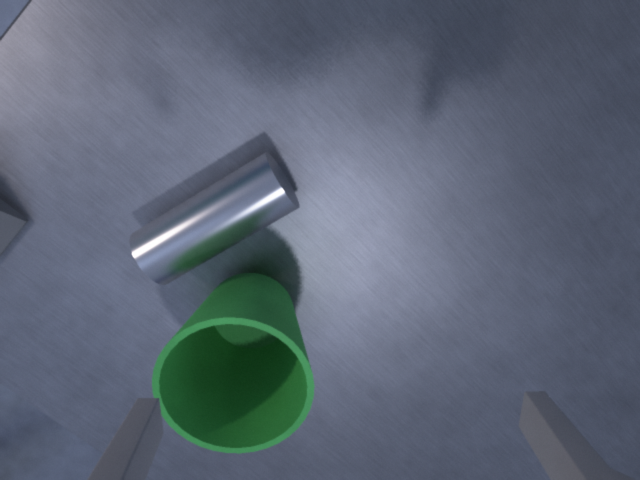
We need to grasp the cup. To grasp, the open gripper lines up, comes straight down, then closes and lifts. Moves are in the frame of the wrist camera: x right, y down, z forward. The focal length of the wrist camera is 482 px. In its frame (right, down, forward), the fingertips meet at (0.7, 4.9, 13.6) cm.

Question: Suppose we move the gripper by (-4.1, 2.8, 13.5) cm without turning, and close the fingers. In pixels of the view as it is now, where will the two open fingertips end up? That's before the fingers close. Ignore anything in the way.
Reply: (167, 377) and (349, 374)

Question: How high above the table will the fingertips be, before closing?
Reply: 5.0 cm

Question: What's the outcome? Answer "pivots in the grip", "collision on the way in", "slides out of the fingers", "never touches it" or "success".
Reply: success

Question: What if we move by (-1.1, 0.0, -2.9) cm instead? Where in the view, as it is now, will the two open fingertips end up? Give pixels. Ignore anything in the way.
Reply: (70, 464) and (527, 454)

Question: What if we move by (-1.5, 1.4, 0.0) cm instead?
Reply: (109, 466) and (470, 459)

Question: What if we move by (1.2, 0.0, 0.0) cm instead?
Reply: (204, 416) and (563, 409)

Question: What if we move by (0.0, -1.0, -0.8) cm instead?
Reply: (151, 389) and (533, 383)
